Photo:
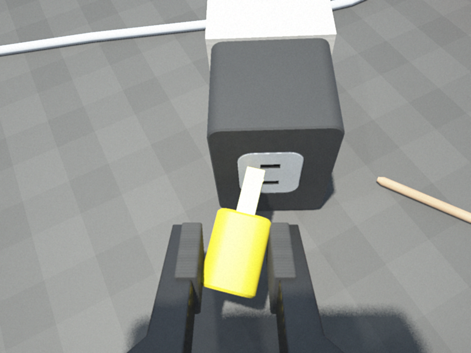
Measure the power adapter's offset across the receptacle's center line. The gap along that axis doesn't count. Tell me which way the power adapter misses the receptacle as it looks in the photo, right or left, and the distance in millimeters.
Left, 5 millimeters

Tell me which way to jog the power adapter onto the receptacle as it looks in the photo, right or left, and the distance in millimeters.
Right, 5 millimeters

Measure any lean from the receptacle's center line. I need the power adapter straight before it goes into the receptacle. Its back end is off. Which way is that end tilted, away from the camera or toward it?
Away from the camera.

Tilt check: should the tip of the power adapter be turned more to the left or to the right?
left

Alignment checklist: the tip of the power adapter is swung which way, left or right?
right

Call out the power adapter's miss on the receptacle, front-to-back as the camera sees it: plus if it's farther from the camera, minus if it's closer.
-9 mm

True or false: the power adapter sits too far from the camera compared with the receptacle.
False

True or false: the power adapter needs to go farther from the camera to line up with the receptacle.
True
